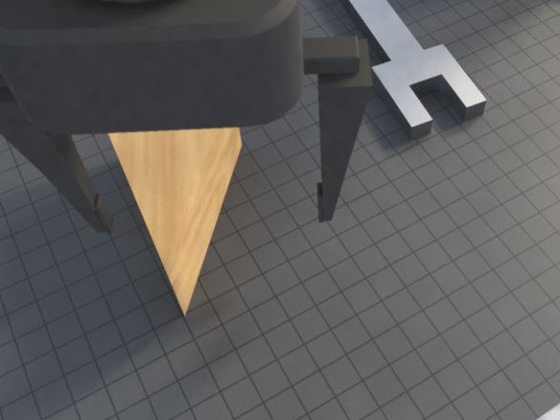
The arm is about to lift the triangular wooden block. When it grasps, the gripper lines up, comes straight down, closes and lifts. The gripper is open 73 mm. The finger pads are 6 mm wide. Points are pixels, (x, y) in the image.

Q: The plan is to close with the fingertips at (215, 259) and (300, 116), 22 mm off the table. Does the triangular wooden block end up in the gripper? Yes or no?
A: No
